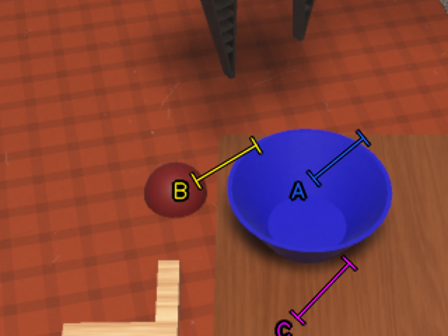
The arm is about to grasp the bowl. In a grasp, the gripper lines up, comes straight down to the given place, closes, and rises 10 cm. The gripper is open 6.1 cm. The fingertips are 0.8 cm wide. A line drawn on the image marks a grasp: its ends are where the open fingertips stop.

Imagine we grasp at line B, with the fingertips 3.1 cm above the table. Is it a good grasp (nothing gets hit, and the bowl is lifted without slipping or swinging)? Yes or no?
No
